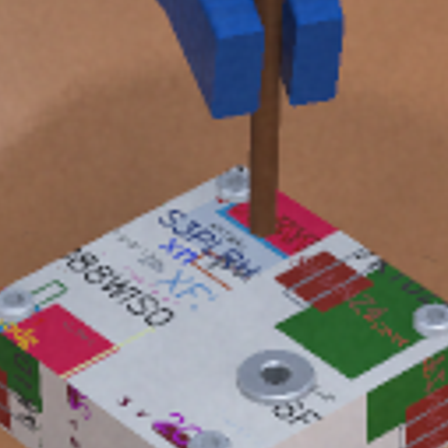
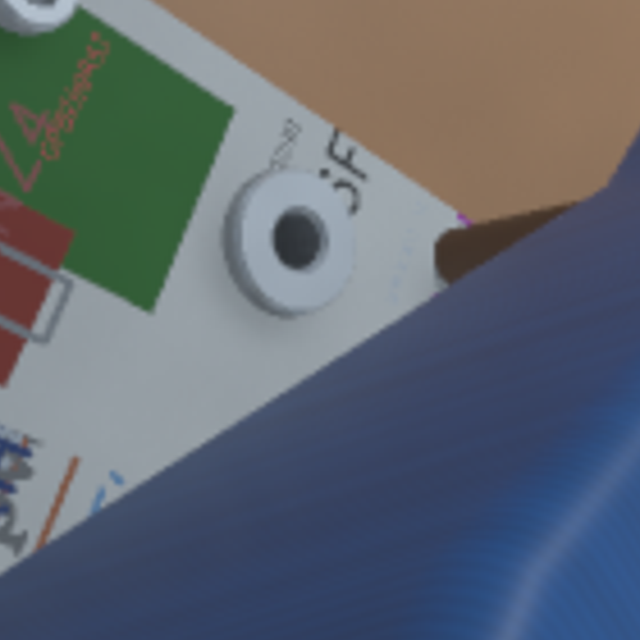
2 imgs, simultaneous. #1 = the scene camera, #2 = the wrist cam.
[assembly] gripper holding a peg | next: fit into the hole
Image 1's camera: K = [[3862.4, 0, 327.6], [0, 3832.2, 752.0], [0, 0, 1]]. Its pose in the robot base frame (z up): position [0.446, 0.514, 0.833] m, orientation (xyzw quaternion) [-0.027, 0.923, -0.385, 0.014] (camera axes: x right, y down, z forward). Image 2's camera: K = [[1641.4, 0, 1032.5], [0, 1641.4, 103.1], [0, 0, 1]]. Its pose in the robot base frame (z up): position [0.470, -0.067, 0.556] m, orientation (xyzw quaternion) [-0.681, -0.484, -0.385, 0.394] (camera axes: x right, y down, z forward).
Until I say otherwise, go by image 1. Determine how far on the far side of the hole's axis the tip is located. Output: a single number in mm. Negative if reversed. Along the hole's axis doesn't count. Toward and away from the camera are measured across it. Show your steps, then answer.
Image 1: tip at (262, 229), hole at (275, 372)
Image 2: tip at (454, 258), hole at (300, 240)
Let g be the gap along the axis, d the offset away from image 1's camera, and s the offset to the right in image 1
s ≈ -1.6 mm
In image 1 it looks 22.5 mm out along the axis: 0.78 g + 0.63 d = 22.5
In image 2 it looks 10.1 mm out along the axis: 0.67 g - 0.72 d - 0.18 s = 10.1
Solving: g = 22.8 mm, d = 7.5 mm
=> 7.5

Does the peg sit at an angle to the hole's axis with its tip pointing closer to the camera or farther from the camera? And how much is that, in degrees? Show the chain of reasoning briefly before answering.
If it were straight, the peg would be seen about 53° from end-on
It's seen about 54° from end-on
Its tail end leans 54 - 53 = 1° farther from the camera, so its tip points closer to the camera
=> 1° closer

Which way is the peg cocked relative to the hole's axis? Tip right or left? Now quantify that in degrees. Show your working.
Tip at (262, 229)
30 mm back along its center line: (266, 70)
If it were straight, that would be at (258, 71)
The difference has a component of 7.7 px right
At about 6.6 px/mm, that's 7.7 / 6.6 = 1.2 mm
Its tail end leans asin(1.2 / 30) = 2° that way, so its tip points left
=> 2° left
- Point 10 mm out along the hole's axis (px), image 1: (274, 323)
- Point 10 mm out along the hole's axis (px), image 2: (389, 224)
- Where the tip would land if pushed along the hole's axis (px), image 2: (238, 294)
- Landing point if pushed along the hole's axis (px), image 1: (264, 342)

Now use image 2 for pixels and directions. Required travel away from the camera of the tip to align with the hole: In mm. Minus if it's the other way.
7.0

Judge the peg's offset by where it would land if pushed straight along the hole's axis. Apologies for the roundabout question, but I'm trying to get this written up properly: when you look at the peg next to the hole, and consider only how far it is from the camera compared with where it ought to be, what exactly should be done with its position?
Move it farther from the camera
